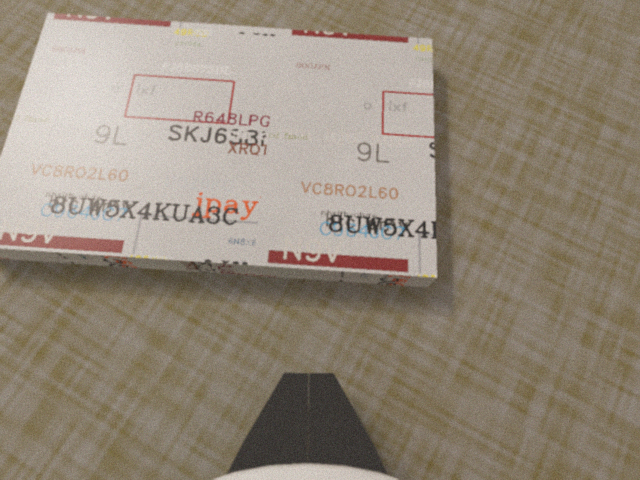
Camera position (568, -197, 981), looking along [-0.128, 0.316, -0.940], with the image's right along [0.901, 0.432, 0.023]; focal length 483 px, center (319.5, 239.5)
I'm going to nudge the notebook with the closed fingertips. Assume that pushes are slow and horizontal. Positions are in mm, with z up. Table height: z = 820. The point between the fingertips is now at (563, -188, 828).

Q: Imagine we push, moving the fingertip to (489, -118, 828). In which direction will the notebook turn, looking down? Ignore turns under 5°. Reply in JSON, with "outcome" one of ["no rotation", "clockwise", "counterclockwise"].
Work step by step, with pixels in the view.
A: The push goes from (308, 379) to (210, 113).
In the view, it goes mostly up.
The center of mass is at (226, 142).
The push's line passes through the center of mass.
Pushing up, through the center of mass, slides it with almost no turn.
Answer: {"outcome": "no rotation"}

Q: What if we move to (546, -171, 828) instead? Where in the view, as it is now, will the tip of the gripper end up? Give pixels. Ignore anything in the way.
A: (282, 307)
